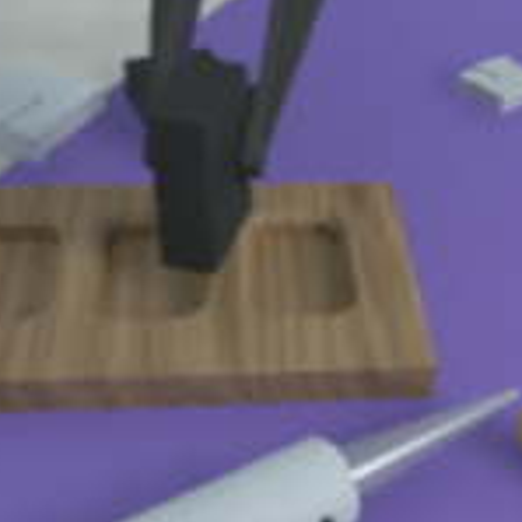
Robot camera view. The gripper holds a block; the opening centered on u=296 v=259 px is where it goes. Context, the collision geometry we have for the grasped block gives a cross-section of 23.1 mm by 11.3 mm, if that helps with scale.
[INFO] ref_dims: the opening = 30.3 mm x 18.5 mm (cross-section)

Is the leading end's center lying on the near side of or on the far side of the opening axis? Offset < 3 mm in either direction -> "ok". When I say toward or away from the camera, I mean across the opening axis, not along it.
far side
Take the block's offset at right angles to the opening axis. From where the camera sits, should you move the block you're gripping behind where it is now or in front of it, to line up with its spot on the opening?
In front
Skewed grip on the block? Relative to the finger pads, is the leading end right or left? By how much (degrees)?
right, 1°
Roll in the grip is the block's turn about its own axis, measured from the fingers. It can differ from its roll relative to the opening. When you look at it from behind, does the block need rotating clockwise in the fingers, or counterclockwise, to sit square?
counterclockwise
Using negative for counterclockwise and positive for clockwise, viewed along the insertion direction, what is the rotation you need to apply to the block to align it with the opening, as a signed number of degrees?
-19°
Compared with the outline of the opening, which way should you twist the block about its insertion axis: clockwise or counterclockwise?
Twist it counterclockwise.
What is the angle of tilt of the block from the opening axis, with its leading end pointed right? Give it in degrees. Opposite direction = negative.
1
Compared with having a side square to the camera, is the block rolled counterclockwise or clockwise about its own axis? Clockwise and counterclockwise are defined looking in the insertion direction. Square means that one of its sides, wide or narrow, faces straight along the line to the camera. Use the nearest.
clockwise
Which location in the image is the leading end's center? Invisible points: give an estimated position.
(208,235)
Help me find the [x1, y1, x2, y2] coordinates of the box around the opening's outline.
[247, 215, 349, 310]
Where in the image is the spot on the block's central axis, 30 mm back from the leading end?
(200,102)
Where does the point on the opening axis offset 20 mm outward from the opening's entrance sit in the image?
(299,171)
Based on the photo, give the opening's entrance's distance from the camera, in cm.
20.4 cm
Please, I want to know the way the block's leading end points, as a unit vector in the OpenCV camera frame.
[-0.04, 0.83, 0.56]
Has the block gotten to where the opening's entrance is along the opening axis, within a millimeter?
yes
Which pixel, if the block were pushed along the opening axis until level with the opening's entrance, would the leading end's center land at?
(208,238)
